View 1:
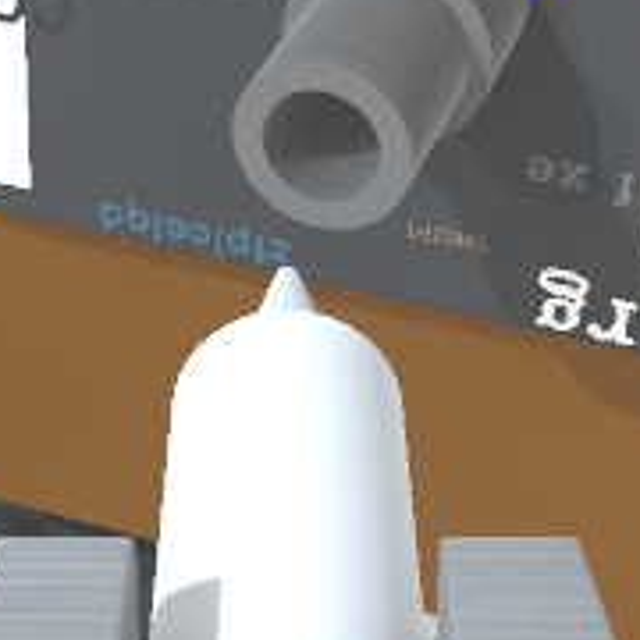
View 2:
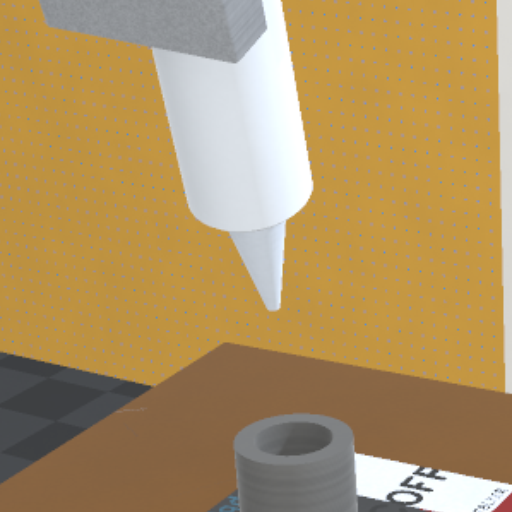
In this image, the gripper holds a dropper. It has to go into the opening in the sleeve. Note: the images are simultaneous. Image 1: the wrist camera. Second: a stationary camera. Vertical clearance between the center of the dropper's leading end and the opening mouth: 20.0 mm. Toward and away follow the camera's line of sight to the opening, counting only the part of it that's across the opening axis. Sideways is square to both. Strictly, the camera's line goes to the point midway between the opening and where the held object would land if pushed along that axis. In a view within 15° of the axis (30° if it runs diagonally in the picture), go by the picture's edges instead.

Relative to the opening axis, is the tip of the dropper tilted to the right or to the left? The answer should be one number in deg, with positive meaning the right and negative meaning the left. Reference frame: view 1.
-14

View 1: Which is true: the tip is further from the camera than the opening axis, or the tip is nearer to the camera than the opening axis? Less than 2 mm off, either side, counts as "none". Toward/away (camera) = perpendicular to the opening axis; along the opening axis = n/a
Nearer

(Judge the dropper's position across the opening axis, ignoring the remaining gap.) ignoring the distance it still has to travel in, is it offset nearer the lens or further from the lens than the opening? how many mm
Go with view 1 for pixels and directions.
nearer the lens, 2.9 mm

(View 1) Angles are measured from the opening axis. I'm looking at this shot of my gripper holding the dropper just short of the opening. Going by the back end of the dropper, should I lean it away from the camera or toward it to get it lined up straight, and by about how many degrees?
Away from the camera, 14°

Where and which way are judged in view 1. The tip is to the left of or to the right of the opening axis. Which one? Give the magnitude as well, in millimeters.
Right, 3.2 mm
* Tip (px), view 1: [287, 276]
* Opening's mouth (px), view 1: [321, 146]
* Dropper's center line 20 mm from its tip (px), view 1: [287, 431]
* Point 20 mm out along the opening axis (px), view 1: [233, 279]
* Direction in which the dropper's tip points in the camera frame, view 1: [0.00, -0.30, 0.95]
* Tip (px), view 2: [273, 306]
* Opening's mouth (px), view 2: [293, 438]
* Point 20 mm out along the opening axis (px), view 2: [282, 293]
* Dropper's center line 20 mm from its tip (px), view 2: [247, 177]
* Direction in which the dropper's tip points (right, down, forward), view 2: [0.07, 0.71, 0.71]
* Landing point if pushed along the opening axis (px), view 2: [284, 453]
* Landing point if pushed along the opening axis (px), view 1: [370, 143]

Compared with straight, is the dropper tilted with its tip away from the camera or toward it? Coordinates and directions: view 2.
It's tilted with its tip away from the camera.

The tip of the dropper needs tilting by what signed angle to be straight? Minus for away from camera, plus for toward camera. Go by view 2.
+20°

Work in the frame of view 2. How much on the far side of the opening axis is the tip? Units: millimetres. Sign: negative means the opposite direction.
-4.1
